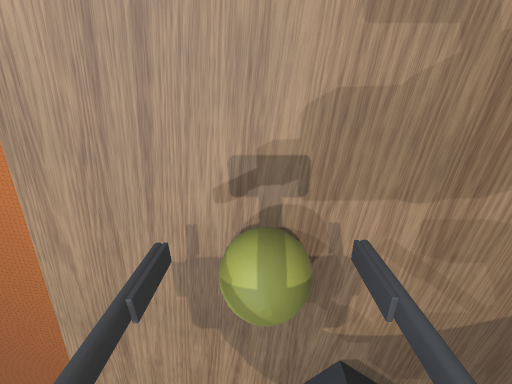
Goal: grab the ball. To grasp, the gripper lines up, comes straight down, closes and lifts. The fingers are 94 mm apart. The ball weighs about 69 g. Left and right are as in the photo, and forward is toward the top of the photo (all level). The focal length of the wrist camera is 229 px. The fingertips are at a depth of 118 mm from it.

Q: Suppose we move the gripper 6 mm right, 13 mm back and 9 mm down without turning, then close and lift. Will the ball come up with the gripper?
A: No

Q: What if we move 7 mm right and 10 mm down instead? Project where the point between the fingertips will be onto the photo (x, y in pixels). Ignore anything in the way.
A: (273, 239)

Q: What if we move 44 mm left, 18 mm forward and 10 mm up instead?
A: (162, 230)
